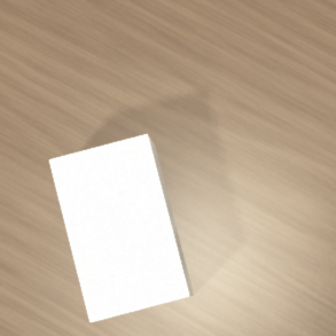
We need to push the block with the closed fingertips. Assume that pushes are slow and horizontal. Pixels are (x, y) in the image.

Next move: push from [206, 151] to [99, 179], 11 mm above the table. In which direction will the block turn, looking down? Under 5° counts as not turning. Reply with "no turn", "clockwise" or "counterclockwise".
counterclockwise
